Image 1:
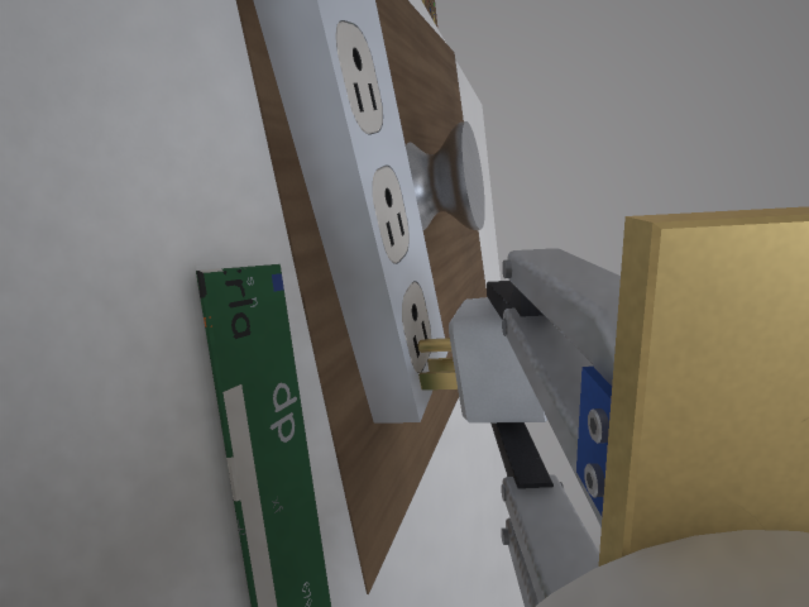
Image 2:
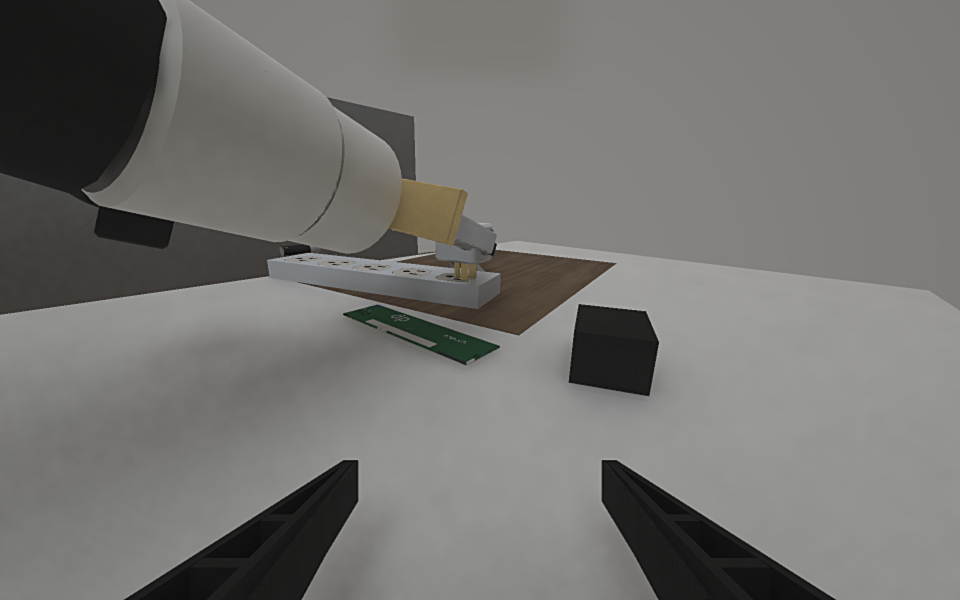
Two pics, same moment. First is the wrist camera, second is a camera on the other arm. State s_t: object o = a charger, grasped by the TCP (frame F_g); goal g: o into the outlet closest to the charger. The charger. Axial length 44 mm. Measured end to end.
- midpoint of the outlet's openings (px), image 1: (417, 326)
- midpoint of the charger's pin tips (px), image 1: (422, 361)
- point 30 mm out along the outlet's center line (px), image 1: (497, 320)
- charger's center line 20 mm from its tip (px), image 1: (476, 358)
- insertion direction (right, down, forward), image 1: [-0.94, 0.09, 0.33]
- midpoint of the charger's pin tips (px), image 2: (463, 278)
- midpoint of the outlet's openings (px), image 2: (456, 277)
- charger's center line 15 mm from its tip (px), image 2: (463, 260)
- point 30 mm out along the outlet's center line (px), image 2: (456, 241)
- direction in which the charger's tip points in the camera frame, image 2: [-0.03, 0.96, 0.28]
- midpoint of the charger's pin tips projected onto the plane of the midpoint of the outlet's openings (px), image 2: (463, 280)
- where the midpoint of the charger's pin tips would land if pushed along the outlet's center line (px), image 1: (418, 361)
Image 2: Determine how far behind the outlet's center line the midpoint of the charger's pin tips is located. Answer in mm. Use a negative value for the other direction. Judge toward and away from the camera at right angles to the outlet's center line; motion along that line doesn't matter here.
-11.8
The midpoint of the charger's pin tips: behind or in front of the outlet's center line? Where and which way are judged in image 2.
in front
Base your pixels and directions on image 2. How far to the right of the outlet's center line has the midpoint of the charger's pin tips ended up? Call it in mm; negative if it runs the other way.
5.9
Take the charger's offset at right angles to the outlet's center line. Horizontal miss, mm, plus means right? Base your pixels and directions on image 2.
5.9 mm
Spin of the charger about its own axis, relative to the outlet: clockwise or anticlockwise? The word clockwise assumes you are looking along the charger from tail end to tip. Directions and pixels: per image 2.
clockwise
